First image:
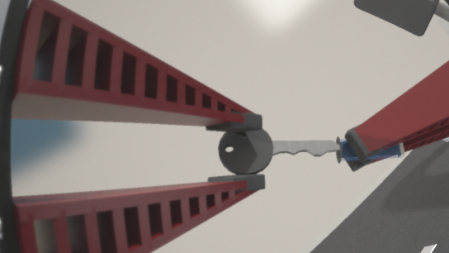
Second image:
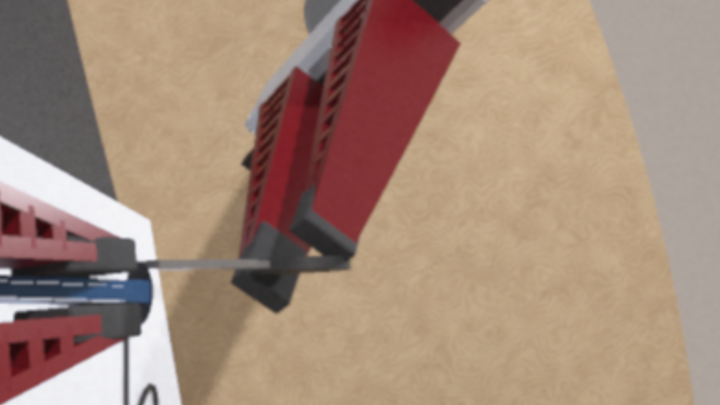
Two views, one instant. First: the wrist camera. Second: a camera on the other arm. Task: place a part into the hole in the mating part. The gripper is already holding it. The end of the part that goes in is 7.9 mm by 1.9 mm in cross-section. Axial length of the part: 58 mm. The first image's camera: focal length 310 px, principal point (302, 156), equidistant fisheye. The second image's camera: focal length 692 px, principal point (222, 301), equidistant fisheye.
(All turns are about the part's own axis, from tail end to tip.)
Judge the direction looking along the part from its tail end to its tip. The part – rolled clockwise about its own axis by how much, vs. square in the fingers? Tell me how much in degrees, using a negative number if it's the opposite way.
-24
